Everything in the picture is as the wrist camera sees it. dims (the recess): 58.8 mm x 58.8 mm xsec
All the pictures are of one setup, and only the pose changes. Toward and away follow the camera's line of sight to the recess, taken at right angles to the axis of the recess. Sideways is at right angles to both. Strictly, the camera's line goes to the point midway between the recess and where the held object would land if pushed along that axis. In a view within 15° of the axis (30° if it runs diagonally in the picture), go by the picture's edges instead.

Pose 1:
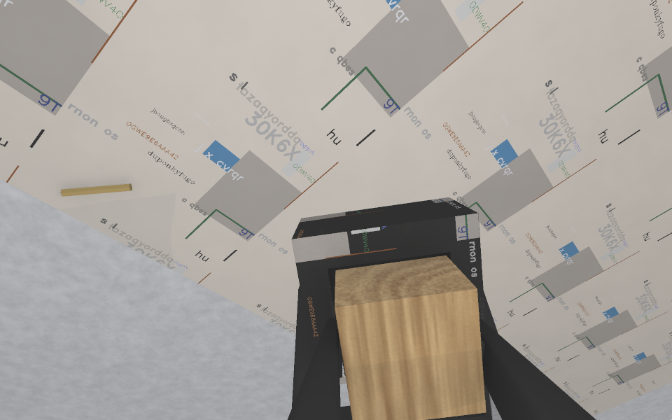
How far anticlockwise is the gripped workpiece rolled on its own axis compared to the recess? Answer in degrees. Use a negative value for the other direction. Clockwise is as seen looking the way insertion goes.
0

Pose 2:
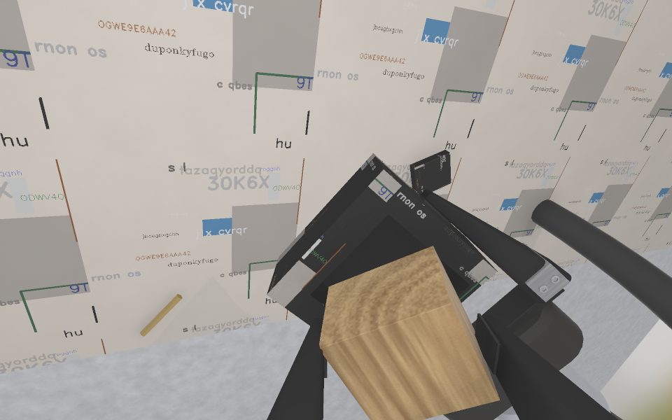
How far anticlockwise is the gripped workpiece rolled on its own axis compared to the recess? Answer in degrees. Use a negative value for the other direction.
-20

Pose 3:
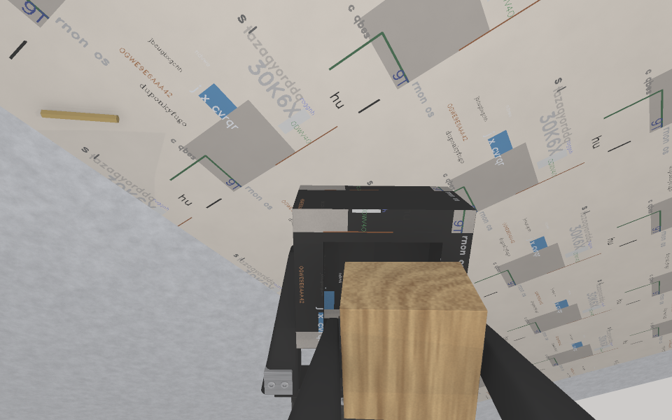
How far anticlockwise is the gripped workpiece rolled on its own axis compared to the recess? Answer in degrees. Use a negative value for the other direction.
+3

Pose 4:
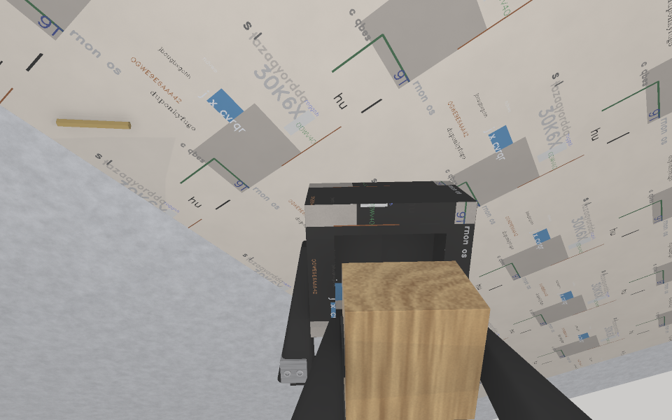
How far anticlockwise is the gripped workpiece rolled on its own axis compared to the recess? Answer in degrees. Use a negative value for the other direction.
0

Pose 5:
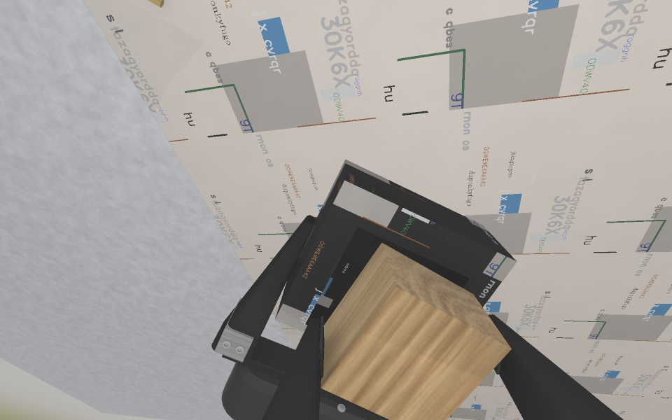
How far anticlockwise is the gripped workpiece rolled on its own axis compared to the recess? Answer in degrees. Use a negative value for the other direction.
-6

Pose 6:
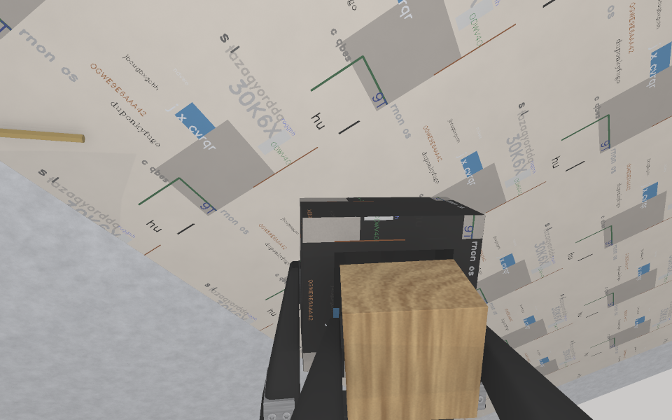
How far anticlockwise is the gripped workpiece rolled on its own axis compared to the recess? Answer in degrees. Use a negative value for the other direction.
+4

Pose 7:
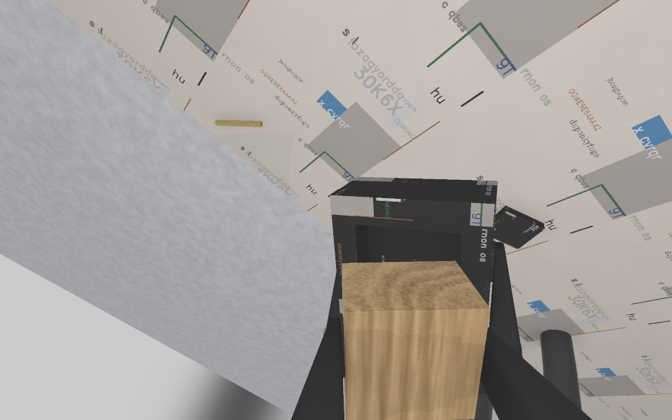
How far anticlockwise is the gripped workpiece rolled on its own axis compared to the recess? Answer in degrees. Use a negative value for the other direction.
-3

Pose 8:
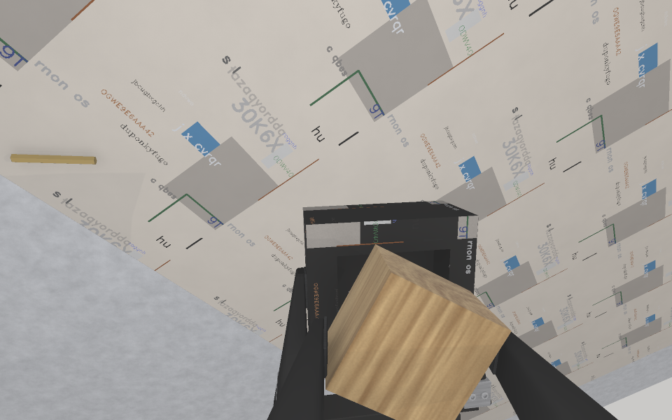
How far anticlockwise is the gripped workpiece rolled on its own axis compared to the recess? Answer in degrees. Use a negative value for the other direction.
-29
